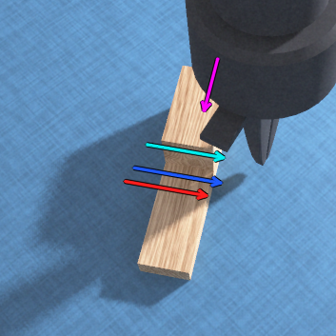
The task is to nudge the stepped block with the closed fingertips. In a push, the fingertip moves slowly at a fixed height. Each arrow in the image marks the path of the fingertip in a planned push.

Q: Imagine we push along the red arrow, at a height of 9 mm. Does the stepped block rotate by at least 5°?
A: Yes
